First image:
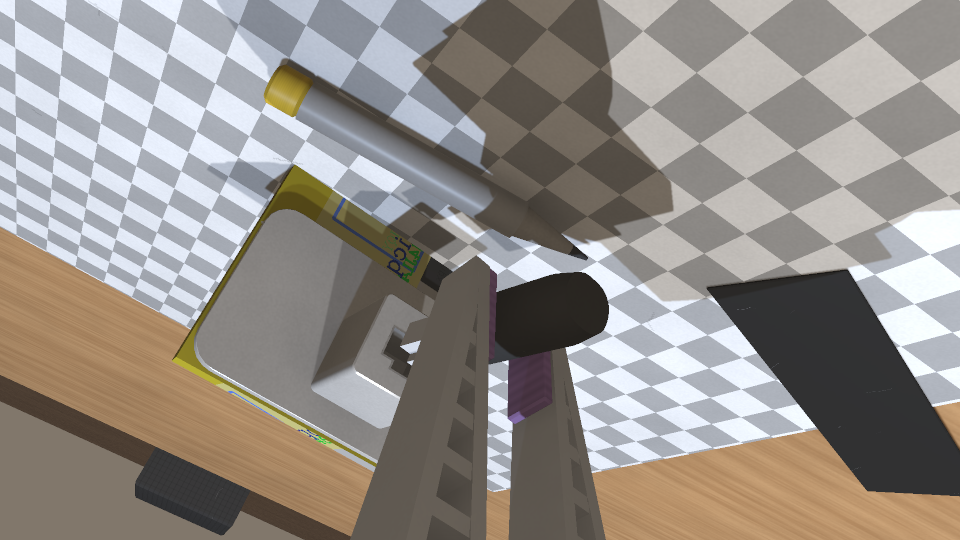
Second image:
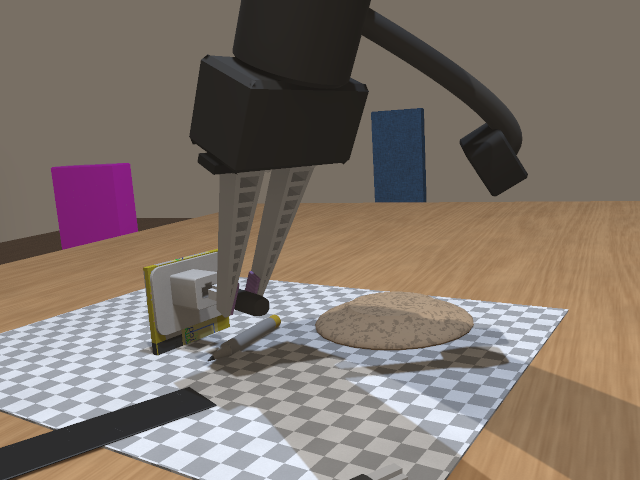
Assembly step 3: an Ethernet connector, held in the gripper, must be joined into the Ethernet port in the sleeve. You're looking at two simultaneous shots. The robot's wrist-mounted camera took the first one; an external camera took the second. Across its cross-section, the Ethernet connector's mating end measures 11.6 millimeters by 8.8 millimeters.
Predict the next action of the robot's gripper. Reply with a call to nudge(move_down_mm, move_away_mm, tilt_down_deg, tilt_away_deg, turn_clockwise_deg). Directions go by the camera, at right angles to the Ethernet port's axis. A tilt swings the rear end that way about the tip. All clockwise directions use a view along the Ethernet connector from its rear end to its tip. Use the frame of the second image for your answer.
nudge(0.0, 0.0, -5, 7, 0)
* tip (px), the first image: [422, 348]
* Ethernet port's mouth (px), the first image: [409, 353]
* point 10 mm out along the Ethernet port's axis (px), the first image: [429, 344]
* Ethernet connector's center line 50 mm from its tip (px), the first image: [581, 304]
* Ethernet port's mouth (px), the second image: [209, 291]
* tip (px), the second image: [215, 292]
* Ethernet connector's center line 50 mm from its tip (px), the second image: [260, 306]
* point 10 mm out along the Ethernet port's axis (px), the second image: [218, 292]
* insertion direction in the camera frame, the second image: [-0.80, -0.06, 0.60]
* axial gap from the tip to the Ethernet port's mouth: 0.006 m
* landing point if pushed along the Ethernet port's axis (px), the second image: [208, 291]
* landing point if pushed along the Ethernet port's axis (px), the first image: [409, 353]

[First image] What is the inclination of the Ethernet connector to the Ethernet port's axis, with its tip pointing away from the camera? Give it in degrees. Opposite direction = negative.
-7

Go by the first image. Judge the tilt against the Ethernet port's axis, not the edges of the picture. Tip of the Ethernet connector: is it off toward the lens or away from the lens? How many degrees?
Toward the lens, 7°
